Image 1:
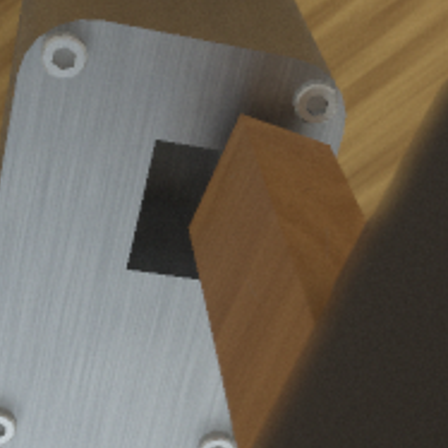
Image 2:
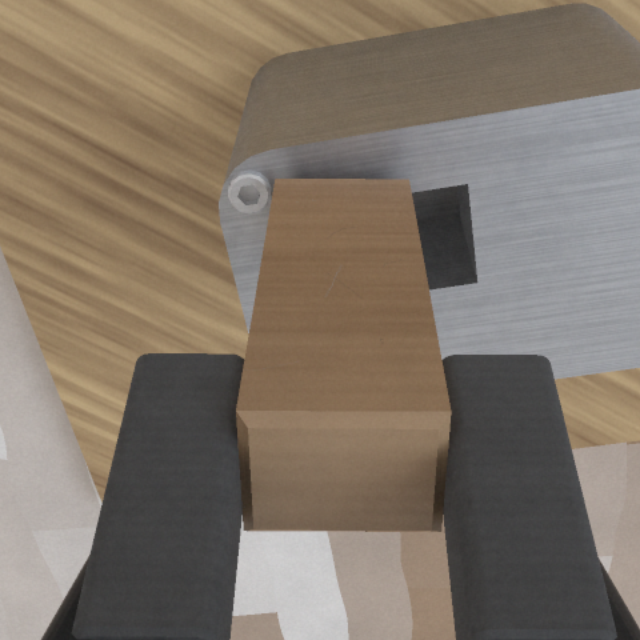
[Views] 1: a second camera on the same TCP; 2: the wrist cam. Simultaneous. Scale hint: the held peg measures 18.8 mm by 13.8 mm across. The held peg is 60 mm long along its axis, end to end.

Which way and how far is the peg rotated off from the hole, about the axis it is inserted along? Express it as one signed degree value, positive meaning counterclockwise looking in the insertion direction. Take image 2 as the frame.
-10°
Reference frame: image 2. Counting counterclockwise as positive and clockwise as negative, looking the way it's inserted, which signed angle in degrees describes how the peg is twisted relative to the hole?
-10°
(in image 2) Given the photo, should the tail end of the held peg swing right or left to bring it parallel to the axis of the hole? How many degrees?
0 deg
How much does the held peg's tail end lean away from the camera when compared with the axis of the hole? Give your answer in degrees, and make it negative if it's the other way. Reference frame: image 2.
-1
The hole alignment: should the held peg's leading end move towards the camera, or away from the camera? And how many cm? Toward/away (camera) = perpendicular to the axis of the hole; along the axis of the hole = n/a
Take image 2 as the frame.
0.62 cm away
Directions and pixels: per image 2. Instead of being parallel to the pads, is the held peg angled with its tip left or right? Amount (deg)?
0 deg
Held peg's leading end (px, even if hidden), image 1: [257, 183]
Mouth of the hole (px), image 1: [196, 214]
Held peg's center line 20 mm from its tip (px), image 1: [281, 254]
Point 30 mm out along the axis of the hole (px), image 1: [217, 329]
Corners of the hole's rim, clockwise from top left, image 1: [155, 139], [267, 158], [233, 284], [126, 269]
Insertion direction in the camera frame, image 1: [-0.16, -0.48, 0.86]
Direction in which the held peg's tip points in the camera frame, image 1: [-0.18, -0.49, 0.85]
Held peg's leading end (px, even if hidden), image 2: [341, 221]
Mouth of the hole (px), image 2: [402, 245]
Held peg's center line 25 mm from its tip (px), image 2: [342, 301]
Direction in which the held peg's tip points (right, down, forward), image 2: [0.01, -0.52, 0.86]
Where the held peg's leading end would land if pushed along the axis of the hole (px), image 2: [341, 212]
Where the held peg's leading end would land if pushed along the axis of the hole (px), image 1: [254, 173]
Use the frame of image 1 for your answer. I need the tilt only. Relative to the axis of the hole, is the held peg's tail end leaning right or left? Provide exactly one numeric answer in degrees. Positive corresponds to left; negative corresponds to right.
-1
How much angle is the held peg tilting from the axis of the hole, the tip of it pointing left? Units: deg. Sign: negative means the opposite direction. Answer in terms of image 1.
+1
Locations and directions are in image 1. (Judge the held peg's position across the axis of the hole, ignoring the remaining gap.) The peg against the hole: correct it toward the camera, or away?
away
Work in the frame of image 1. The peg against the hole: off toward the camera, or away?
toward the camera
